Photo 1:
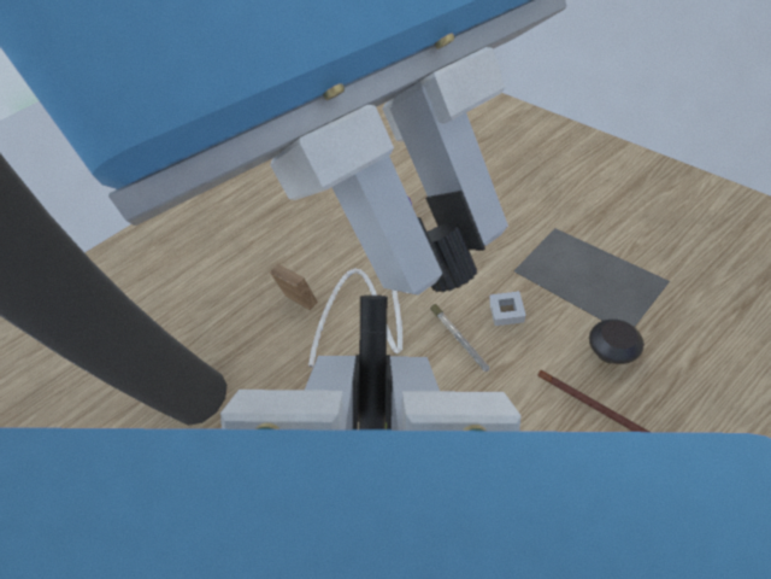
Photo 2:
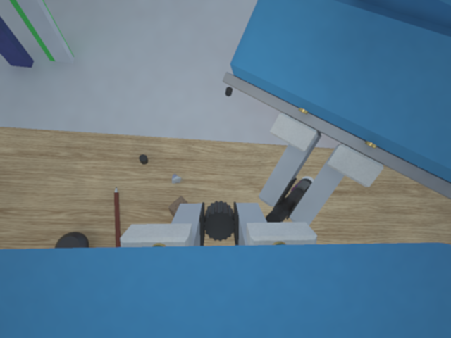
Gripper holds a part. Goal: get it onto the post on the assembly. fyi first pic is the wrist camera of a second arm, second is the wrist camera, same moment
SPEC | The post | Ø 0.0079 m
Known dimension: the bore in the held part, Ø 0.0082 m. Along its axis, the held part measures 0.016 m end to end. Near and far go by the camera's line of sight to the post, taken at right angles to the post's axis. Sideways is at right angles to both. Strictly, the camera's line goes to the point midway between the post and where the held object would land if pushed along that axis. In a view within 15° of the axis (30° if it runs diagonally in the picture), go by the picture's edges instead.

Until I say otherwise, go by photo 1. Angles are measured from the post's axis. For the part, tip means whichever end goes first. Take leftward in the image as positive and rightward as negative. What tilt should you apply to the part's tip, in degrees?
25.5°
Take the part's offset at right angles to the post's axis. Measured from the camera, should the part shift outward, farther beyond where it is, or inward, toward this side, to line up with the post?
Inward
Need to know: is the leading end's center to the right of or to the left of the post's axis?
Right
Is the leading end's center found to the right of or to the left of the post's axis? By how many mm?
Right, 23.6 mm
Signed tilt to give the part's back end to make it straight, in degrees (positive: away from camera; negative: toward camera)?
+15.9°
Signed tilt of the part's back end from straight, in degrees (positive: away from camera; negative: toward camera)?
-15.9°
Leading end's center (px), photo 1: (454, 279)
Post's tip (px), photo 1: (373, 296)
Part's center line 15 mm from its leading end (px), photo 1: (435, 237)
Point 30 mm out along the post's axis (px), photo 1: (375, 186)
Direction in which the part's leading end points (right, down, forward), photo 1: [0.43, 0.83, 0.34]
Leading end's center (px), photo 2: (219, 213)
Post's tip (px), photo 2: (272, 221)
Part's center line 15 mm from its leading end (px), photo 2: (219, 225)
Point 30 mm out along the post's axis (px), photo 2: (249, 246)
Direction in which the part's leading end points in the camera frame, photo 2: [-0.02, -0.21, 0.98]
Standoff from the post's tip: 3.9 mm
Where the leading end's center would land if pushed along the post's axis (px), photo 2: (222, 211)
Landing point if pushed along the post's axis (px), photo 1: (453, 291)
